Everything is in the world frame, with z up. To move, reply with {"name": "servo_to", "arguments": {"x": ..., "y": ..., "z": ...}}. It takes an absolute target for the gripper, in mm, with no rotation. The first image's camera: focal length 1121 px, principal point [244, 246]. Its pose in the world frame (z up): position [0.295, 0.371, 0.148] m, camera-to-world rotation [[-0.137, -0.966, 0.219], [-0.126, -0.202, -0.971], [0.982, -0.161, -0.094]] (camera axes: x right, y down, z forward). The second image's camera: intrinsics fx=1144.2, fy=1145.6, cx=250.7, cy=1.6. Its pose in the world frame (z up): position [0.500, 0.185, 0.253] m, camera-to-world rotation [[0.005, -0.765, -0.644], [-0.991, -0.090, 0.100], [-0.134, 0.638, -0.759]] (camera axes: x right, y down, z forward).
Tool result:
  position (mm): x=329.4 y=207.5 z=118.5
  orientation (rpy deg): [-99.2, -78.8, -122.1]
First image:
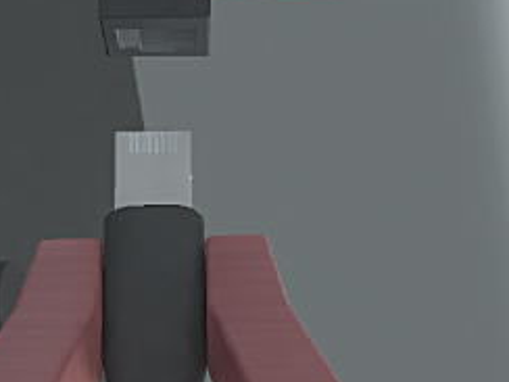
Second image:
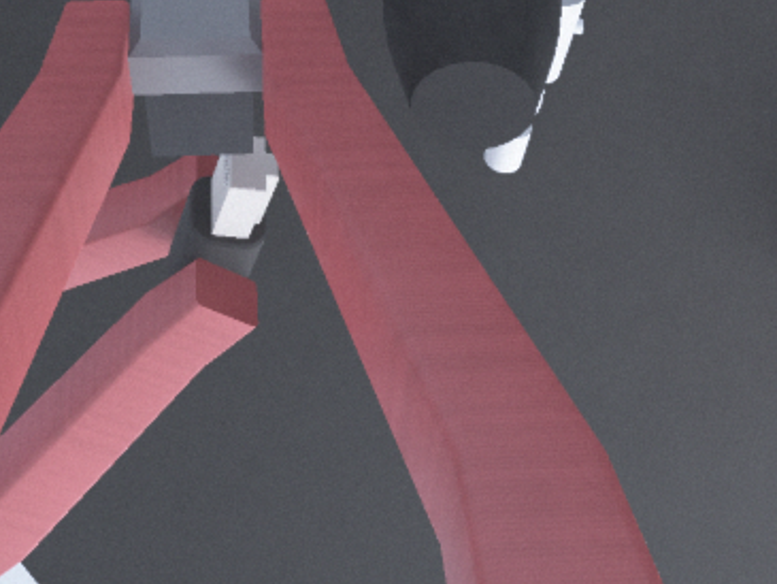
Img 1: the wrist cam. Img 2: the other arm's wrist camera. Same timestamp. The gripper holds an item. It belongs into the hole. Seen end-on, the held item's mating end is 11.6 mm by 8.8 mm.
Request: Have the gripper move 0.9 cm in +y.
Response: {"name": "servo_to", "arguments": {"x": 329.4, "y": 216.5, "z": 118.5}}

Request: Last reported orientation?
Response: [-99.2, -78.8, -122.1]

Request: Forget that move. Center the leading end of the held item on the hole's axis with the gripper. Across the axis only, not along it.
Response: {"name": "servo_to", "arguments": {"x": 329.2, "y": 214.5, "z": 120.5}}
